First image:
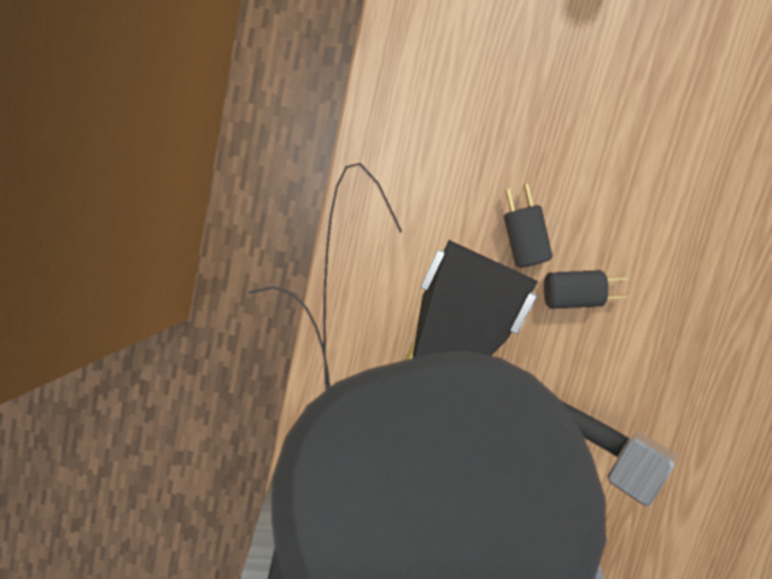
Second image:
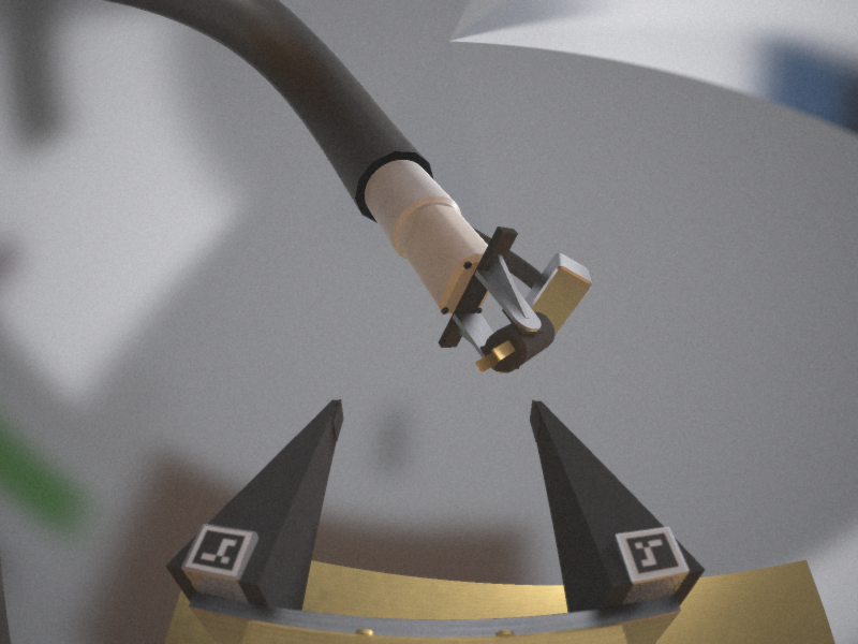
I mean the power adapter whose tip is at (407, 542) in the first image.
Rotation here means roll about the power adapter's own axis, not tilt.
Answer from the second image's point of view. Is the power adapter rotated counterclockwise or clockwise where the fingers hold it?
clockwise
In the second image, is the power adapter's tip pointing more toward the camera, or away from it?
toward
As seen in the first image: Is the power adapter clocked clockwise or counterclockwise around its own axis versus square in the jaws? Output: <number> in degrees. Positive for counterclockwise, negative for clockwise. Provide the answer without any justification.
18
